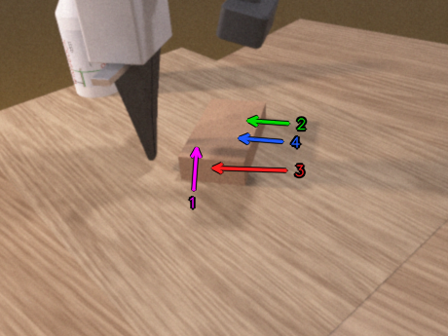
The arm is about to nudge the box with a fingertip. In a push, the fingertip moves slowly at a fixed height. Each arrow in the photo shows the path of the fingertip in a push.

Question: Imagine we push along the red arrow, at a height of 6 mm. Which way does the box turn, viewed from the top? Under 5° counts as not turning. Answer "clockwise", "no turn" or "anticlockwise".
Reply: clockwise
